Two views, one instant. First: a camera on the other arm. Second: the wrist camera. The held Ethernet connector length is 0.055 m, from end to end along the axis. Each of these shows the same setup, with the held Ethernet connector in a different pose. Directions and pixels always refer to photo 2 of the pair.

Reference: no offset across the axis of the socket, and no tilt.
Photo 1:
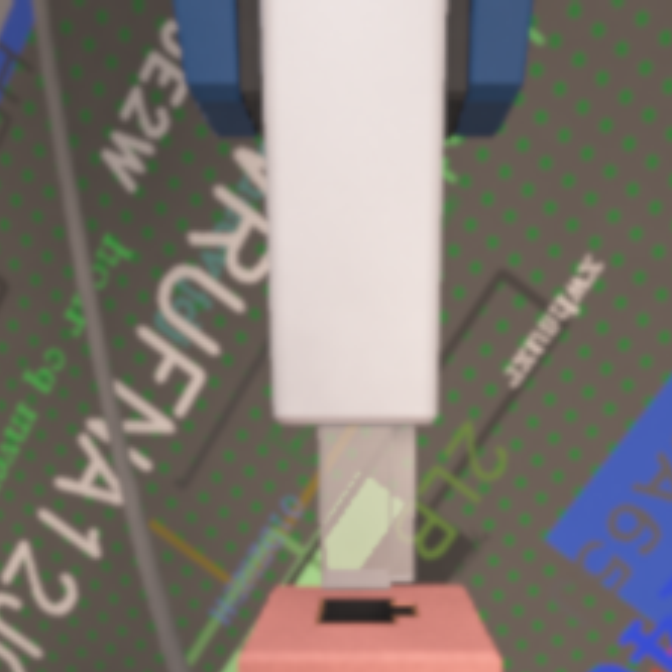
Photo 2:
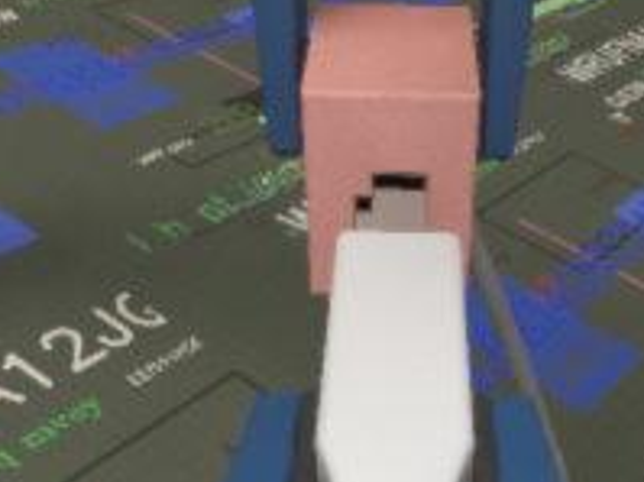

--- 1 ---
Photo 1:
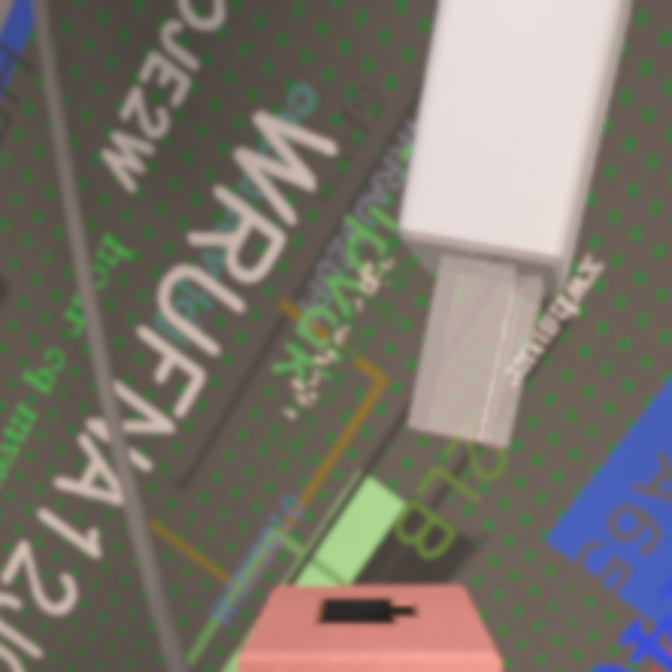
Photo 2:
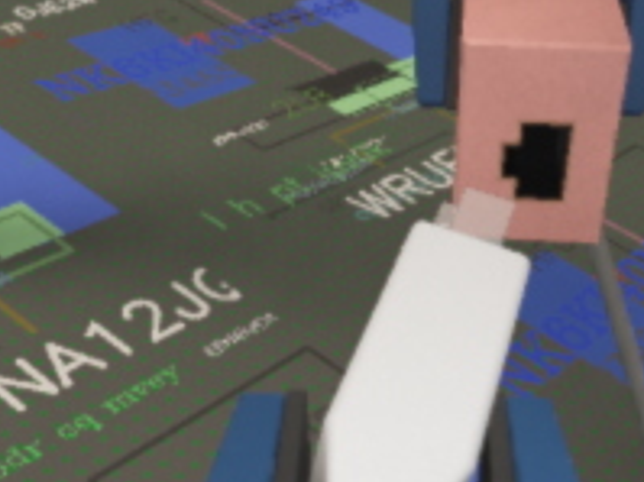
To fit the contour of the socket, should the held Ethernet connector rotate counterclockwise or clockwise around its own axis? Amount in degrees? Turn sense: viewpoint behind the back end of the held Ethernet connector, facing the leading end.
counterclockwise, 12 degrees
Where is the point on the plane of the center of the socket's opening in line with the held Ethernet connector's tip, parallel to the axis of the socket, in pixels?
(478, 168)

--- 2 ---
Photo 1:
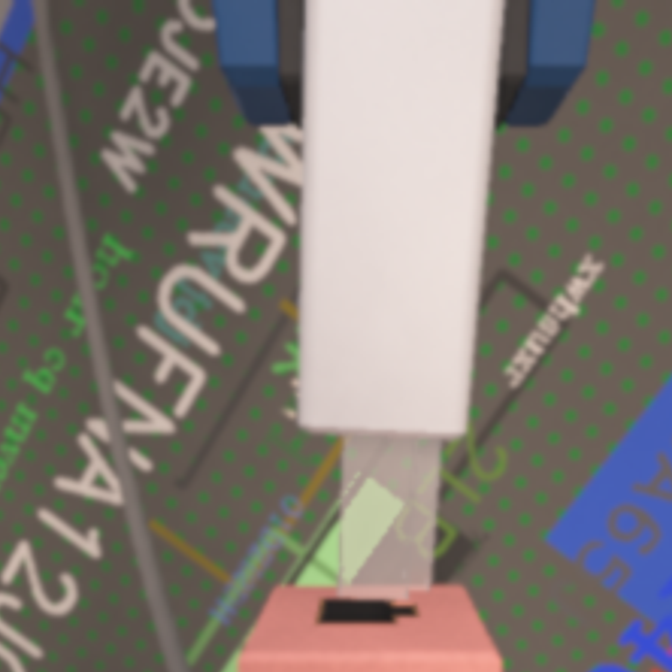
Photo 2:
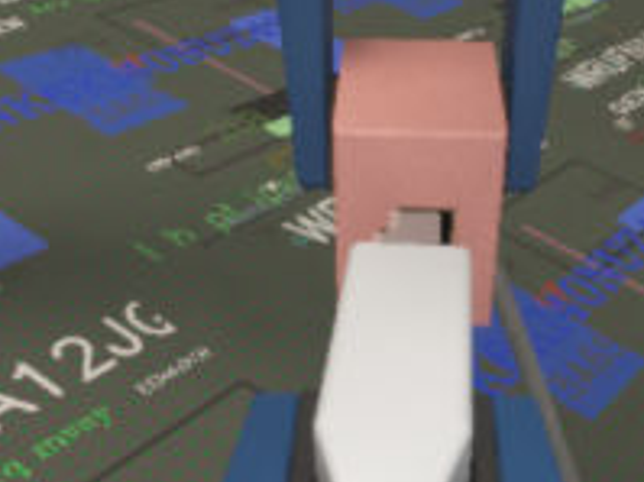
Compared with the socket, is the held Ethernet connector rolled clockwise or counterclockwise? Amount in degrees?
0 degrees
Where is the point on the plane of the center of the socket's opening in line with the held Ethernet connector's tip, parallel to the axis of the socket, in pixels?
(414, 238)
